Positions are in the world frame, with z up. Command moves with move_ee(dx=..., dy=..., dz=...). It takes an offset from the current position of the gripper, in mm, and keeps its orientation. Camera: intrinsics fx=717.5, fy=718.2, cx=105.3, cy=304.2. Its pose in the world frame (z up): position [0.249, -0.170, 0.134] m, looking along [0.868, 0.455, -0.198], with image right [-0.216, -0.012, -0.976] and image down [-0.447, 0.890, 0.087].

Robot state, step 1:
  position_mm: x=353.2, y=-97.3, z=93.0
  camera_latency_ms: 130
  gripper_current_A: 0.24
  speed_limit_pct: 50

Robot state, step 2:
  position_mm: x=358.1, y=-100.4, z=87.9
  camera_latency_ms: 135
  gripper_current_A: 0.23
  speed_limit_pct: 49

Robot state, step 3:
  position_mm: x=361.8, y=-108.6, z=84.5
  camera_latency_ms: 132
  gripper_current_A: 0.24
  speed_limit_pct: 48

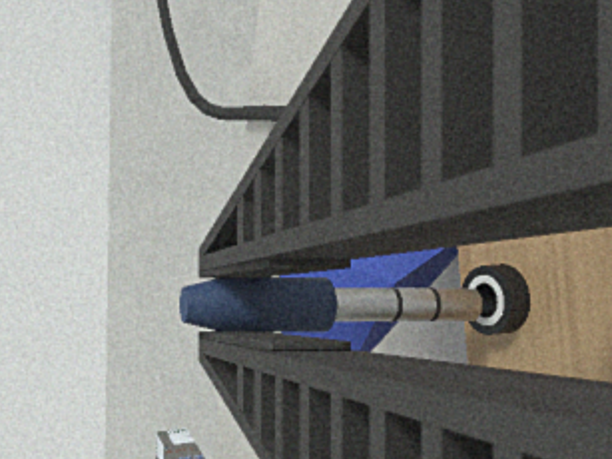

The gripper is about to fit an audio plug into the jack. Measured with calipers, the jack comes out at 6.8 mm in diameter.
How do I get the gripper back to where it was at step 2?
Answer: move_ee(dx=-3.7, dy=8.2, dz=3.4)

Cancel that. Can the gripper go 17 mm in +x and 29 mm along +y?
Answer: move_ee(dx=17.0, dy=29.0, dz=0.0)
